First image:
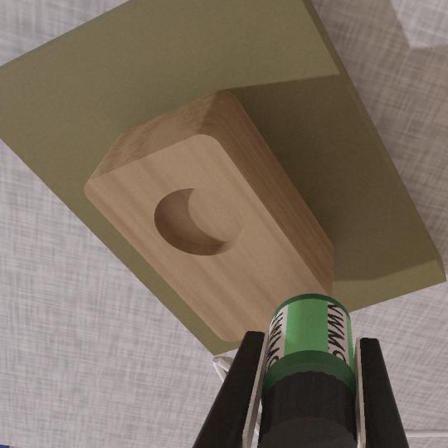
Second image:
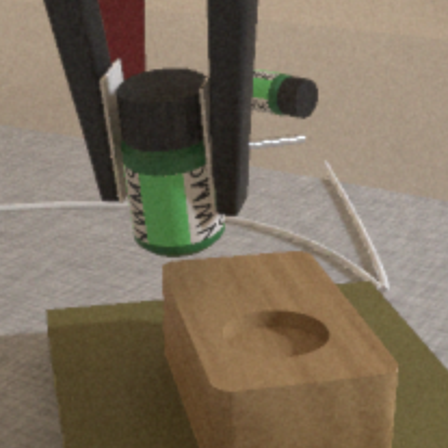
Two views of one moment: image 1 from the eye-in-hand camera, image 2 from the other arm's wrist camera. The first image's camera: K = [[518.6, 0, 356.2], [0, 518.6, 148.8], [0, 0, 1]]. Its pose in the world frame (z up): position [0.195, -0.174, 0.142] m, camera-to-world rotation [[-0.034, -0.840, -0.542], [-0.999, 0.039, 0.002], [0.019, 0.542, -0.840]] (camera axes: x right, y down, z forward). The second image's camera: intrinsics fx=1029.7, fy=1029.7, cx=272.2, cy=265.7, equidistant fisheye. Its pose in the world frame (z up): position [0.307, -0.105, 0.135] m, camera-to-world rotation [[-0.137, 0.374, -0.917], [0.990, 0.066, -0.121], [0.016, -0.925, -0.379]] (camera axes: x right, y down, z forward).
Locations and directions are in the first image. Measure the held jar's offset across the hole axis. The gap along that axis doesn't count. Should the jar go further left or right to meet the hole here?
left
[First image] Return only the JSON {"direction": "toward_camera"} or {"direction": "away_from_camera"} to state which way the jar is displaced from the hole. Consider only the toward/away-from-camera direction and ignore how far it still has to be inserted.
{"direction": "away_from_camera"}
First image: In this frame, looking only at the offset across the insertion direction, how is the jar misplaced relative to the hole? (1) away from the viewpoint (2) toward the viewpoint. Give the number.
1
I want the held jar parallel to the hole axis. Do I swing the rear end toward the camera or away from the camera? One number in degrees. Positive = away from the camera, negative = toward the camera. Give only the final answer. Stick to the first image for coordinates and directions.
11
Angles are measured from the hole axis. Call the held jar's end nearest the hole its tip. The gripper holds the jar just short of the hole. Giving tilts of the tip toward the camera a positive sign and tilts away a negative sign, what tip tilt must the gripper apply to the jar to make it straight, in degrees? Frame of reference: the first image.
+11°
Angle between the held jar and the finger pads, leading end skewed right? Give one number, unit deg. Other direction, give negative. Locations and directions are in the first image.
-2
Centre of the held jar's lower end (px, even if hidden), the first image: (311, 321)
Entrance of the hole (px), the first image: (199, 223)
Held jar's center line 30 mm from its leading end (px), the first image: (308, 410)
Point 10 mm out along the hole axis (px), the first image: (190, 249)
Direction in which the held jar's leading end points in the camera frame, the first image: [-0.06, -0.38, 0.92]
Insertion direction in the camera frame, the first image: [-0.02, -0.54, 0.84]
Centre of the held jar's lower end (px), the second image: (180, 237)
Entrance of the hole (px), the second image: (276, 332)
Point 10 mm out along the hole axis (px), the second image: (276, 291)
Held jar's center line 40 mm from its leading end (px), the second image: (162, 88)
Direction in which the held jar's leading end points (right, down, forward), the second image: [0.06, 0.84, 0.53]
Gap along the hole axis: 9 mm
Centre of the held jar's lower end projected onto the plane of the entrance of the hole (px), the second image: (180, 272)
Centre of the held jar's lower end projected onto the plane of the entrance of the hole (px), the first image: (312, 295)
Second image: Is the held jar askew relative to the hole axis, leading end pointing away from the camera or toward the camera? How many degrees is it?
Away, 10°
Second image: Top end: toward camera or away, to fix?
away
